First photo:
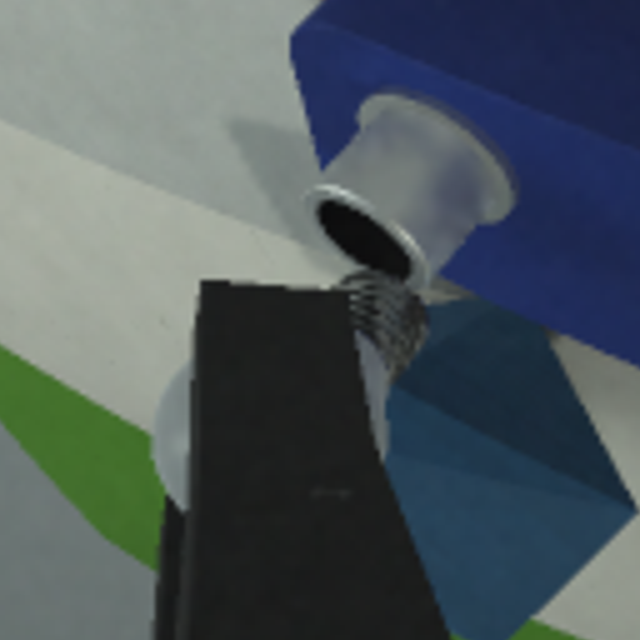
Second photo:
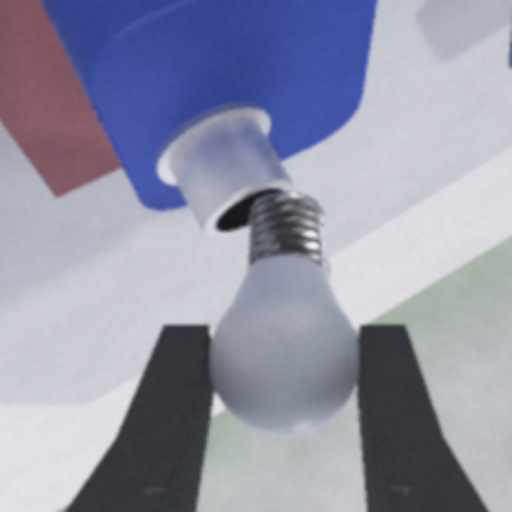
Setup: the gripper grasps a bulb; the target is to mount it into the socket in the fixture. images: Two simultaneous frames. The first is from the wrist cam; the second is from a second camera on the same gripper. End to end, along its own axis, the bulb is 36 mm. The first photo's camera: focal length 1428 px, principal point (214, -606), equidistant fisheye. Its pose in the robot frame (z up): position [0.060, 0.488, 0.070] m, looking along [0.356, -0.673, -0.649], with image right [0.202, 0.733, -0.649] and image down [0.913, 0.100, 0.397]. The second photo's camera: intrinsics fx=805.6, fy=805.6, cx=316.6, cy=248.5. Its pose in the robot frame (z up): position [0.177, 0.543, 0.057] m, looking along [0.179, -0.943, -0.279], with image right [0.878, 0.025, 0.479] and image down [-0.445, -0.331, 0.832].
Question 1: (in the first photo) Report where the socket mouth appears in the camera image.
(363, 241)

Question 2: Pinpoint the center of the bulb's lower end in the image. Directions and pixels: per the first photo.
(380, 313)

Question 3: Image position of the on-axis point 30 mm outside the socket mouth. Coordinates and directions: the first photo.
(178, 437)

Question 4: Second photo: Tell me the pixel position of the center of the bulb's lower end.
(287, 211)

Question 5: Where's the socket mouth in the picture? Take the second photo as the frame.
(249, 210)

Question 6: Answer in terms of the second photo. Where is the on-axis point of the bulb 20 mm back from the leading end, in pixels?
(285, 323)

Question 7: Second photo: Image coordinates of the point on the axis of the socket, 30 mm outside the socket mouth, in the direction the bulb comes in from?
(337, 368)

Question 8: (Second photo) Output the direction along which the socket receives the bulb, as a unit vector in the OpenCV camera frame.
[-0.48, -0.83, 0.28]

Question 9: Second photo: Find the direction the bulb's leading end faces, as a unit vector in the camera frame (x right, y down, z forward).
[-0.01, -0.85, 0.53]

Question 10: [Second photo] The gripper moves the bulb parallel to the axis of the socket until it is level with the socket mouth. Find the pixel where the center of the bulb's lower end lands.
(272, 186)

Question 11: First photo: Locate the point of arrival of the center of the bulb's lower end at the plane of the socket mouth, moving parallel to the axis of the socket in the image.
(407, 281)

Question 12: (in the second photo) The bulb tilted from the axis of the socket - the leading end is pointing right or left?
Right

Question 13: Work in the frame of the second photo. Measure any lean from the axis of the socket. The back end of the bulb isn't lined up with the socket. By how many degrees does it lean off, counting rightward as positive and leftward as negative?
-25°

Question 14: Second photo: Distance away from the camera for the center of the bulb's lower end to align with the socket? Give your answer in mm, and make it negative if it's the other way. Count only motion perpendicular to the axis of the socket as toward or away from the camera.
4

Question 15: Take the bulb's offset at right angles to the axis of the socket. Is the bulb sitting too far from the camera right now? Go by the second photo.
No

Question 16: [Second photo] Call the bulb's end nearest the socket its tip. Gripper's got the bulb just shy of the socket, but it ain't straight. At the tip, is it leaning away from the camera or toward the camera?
Away

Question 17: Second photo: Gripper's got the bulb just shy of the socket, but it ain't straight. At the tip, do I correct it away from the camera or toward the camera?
Toward
